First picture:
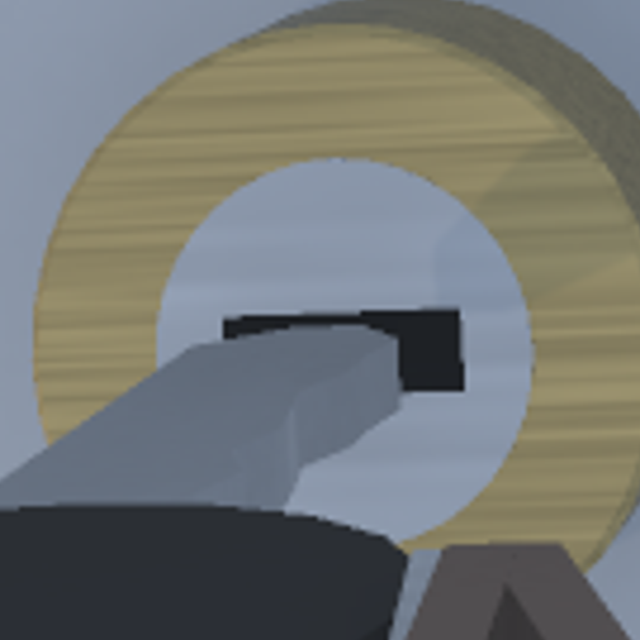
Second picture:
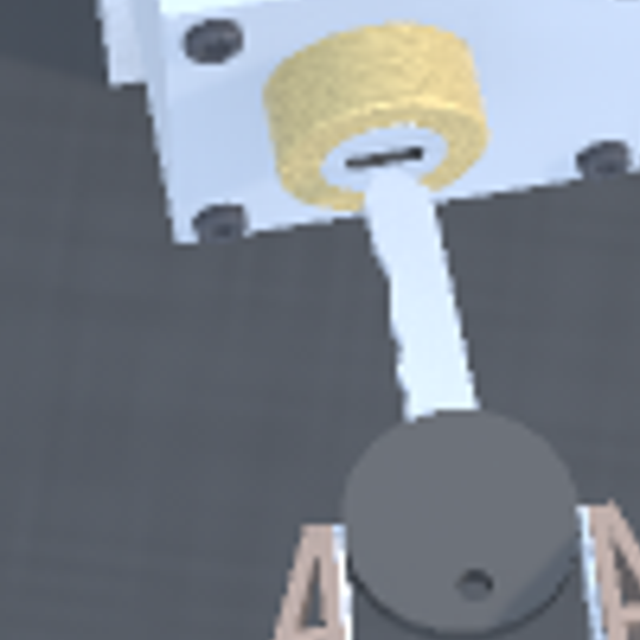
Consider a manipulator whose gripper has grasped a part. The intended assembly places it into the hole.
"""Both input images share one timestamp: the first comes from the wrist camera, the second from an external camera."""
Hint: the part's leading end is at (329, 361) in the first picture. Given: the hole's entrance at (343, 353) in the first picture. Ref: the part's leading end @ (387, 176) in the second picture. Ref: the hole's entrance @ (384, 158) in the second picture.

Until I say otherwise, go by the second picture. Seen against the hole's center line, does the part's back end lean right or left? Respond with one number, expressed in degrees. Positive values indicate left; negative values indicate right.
0

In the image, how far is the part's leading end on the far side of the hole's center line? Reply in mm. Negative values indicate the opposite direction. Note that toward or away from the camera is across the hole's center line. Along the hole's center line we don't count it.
+0.2

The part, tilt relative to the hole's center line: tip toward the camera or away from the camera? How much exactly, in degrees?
0°

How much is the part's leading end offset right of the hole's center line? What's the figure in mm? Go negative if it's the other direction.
0.0

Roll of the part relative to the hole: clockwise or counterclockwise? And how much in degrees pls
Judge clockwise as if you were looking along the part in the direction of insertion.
0°

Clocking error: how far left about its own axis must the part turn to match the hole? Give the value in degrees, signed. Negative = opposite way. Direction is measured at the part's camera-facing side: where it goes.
0
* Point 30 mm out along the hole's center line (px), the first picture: (108, 545)
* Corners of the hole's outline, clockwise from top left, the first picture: (222, 316), (460, 307), (465, 390), (226, 399)
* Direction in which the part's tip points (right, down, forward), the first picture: [0.13, 0.03, 0.99]
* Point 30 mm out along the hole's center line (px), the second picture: (432, 392)
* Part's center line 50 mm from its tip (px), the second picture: (470, 572)
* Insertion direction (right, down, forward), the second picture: [-0.18, -0.94, 0.28]
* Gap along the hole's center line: 2.3 mm
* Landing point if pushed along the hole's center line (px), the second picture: (383, 159)
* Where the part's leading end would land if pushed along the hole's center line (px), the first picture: (343, 349)

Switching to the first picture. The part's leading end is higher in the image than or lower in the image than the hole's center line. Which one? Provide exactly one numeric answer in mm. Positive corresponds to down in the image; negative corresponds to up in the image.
-0.2
